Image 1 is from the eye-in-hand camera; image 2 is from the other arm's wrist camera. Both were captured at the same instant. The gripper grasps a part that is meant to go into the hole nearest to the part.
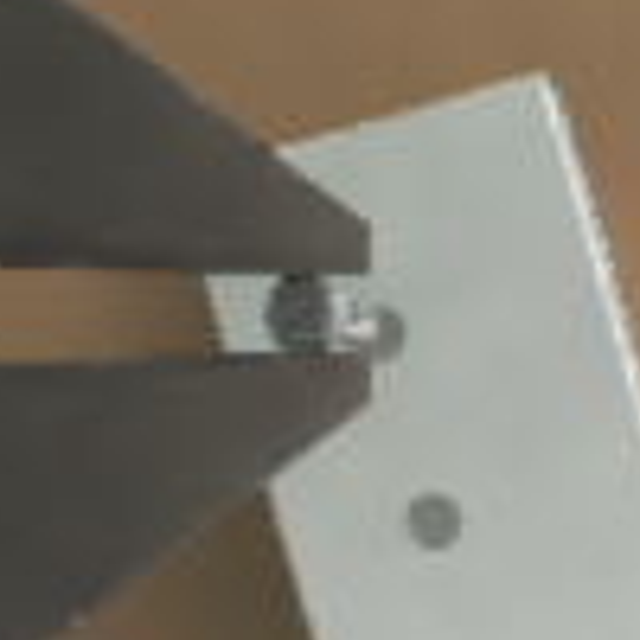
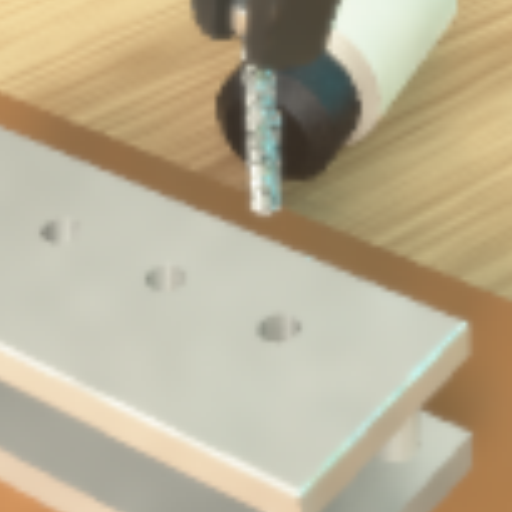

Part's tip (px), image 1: (358,324)
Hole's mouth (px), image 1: (377,333)
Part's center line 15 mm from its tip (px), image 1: (323,317)
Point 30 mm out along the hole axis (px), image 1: (312,337)
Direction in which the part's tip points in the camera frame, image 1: [-0.03, 0.03, 1.00]
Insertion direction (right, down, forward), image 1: [-0.03, 0.00, 1.00]
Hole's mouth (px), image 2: (278,328)
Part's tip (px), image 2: (266,204)
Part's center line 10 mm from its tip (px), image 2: (262,119)
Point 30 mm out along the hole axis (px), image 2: (259,73)
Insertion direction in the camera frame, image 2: [0.06, 0.89, 0.45]
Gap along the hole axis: 16 mm
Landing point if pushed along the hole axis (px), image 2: (276,335)
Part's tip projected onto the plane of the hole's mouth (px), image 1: (388,323)
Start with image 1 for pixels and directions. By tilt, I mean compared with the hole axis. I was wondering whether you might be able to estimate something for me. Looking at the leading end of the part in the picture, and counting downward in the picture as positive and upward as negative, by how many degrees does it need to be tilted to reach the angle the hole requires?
-2°
